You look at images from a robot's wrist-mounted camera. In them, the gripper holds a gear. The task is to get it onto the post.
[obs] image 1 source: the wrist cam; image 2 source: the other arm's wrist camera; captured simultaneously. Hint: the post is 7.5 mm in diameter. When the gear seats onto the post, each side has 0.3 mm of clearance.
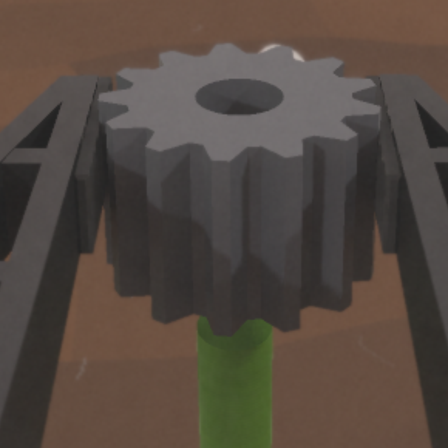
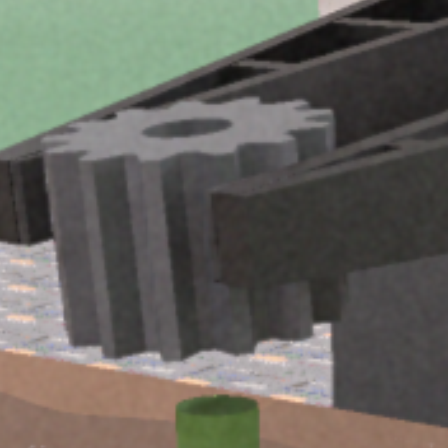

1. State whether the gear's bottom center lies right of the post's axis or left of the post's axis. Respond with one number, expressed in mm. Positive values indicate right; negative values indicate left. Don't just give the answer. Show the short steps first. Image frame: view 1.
Bottom at [240, 259], post at [234, 325]
Gap along the axis ≈ 7.9 mm
Pushed straight on, it lands at [240, 323]
Its miss has a component of 6.1 px right
Scale that way ≈ 10.17 px/mm
Offset = 6.1 / 10.17 = 0.6 mm
Final answer: 0.6
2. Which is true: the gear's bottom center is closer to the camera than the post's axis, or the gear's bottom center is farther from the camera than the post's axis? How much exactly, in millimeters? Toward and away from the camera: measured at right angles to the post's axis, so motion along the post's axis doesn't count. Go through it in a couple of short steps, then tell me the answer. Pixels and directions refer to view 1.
View 1: bottom at [240, 259], post at [234, 325]
View 2: bottom at [207, 318], post at [217, 405]
Let g be the gap along the axis, d the offset away from view 1's camera, and s the offset to the right in view 1
s ≈ 0.6 mm
In view 1 it looks 6.2 mm out along the axis: 0.77 g + 0.64 d = 6.2
In view 2 it looks 7.7 mm out along the axis: 0.97 g - 0.17 d + 0.19 s = 7.7
Solving: g = 7.9 mm, d = 0.2 mm
Final answer: Farther, 0.2 mm
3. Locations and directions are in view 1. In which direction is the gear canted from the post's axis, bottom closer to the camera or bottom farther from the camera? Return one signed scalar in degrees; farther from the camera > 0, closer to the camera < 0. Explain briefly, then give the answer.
Bottom at [240, 259]
10 mm back along its center line: [239, 166]
If it were straight, that would be at [239, 171]
The difference has a component of 5.5 px farther from the camera
At about 5.93 px/mm, that's 5.5 / 5.93 = 0.9 mm
Its top leans asin(0.9 / 10) = 5° that way, so its bottom points closer to the camera
Final answer: -5
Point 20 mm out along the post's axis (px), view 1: [232, 153]
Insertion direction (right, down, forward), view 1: [0.01, 0.87, 0.49]
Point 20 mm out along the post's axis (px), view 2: [209, 182]
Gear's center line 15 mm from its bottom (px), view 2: [189, 151]
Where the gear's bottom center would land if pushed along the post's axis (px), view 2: [210, 404]
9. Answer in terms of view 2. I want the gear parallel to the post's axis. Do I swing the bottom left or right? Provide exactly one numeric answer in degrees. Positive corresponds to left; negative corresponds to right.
4
